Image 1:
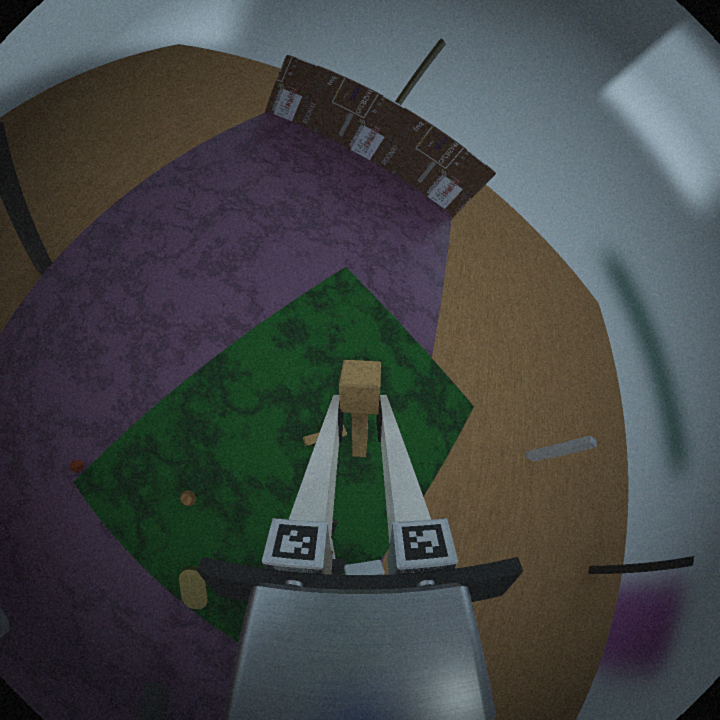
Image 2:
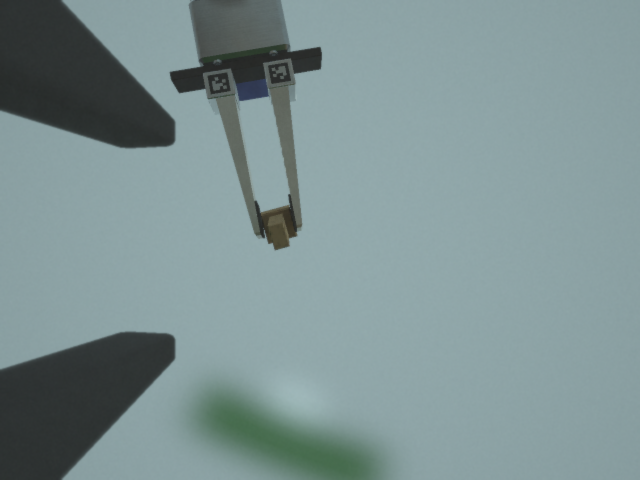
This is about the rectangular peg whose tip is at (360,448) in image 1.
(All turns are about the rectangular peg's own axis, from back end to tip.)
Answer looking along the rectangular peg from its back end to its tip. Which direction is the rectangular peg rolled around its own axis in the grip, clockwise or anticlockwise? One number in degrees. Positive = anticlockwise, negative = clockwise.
-4.5
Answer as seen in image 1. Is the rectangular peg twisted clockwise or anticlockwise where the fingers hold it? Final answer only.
clockwise
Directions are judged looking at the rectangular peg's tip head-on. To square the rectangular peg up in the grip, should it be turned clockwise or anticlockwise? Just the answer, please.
clockwise
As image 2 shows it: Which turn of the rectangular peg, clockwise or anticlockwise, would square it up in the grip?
clockwise
